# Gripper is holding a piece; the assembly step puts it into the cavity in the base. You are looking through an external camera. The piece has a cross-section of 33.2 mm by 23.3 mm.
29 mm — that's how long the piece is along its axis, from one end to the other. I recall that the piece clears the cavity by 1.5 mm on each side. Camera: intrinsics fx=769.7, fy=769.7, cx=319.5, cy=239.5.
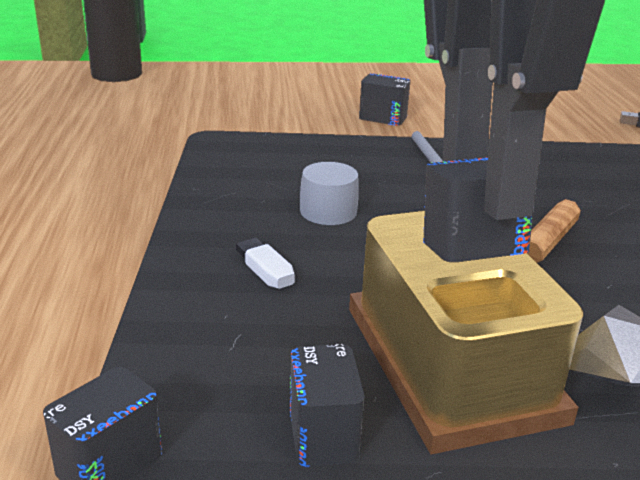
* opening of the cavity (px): (485, 295)
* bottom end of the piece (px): (475, 245)
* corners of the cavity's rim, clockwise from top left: (427, 282), (511, 270), (546, 308), (457, 322)
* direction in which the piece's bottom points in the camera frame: [0.01, 0.93, 0.37]
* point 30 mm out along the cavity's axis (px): (497, 225)
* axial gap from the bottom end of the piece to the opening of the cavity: 22 mm
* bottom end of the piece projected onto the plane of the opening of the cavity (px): (467, 297)
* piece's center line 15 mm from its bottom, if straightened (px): (481, 209)
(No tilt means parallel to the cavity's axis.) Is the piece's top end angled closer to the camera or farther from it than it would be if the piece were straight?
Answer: It's angled farther from the camera.
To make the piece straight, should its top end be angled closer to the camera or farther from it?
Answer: It should be angled closer to the camera.
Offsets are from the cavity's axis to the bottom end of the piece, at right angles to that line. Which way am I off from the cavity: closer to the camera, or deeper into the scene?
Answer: Closer to the camera.
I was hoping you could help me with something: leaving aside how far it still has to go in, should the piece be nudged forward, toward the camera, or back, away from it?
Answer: back
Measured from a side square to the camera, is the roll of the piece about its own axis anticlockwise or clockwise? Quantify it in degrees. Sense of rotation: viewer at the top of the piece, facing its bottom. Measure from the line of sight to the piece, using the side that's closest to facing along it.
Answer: 28 deg anticlockwise
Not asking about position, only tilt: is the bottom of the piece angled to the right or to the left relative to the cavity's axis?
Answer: right
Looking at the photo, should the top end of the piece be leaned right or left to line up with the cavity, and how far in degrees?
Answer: Right, 5°
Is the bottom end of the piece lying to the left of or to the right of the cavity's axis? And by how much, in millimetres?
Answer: 7 mm left
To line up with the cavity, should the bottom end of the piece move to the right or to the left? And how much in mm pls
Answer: 7 mm right
